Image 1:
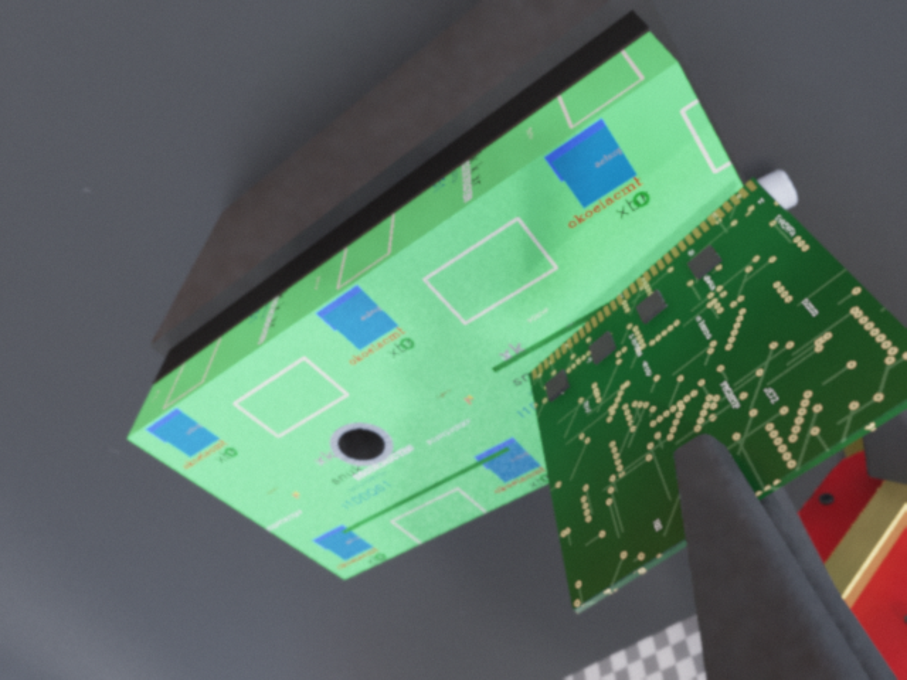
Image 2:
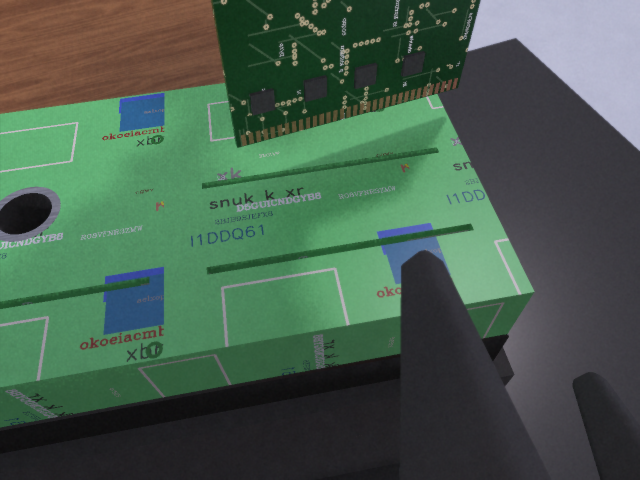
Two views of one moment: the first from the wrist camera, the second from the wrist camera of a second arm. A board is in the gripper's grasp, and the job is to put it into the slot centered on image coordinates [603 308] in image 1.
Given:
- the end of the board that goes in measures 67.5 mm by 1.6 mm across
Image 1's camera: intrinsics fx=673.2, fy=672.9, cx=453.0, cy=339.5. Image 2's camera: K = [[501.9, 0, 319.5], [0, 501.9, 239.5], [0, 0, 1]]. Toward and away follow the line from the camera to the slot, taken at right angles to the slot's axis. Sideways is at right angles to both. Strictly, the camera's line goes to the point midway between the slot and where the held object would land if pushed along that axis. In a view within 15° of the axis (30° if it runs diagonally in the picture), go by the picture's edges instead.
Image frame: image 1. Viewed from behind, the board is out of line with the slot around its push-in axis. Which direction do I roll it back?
Clockwise
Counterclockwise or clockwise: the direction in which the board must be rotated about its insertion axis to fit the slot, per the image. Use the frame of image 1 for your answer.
clockwise
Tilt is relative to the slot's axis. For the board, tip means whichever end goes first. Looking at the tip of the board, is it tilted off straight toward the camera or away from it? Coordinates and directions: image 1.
Away
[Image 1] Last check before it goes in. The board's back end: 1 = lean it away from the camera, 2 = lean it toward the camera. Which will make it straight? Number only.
1
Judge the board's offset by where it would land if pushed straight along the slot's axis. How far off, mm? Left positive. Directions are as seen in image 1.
-8 mm
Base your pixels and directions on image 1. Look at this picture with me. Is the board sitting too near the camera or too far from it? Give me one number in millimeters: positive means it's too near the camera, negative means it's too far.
+11 mm
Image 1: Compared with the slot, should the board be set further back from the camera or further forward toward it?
Further back
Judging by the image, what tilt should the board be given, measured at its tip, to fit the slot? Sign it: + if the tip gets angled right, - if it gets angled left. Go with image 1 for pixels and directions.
2°
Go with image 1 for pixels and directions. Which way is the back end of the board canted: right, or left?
It's canted right.
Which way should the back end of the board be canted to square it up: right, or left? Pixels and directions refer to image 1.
It should be canted left.
